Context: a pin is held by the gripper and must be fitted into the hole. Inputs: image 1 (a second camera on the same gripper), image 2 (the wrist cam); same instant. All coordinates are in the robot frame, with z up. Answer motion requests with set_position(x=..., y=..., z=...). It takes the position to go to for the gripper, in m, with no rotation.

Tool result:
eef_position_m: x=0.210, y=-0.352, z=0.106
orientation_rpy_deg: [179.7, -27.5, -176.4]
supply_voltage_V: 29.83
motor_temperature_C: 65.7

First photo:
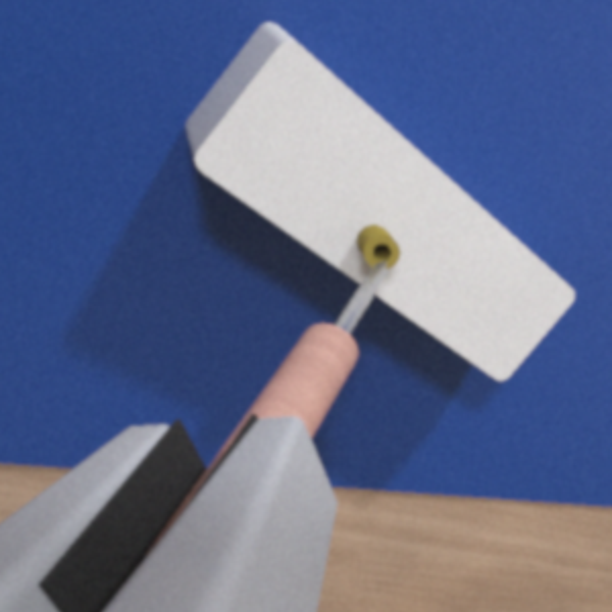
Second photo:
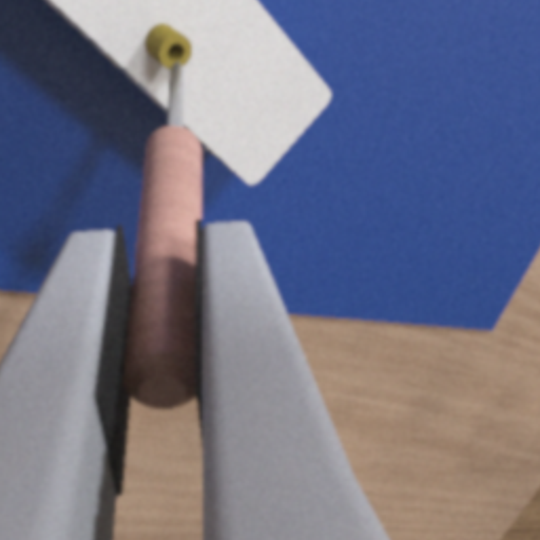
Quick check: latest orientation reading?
[179.7, -27.5, -176.4]
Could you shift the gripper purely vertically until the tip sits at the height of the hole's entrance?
set_position(x=0.210, y=-0.352, z=0.106)
